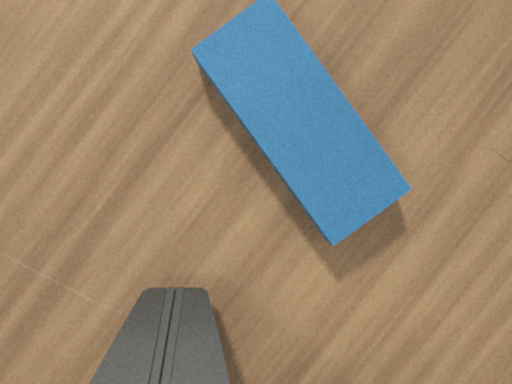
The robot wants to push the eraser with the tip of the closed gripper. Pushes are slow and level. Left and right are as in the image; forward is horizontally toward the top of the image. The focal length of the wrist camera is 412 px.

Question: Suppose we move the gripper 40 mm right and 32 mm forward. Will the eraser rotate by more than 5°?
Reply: Yes

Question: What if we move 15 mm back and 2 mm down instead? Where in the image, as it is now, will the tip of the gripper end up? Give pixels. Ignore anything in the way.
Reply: (178, 345)
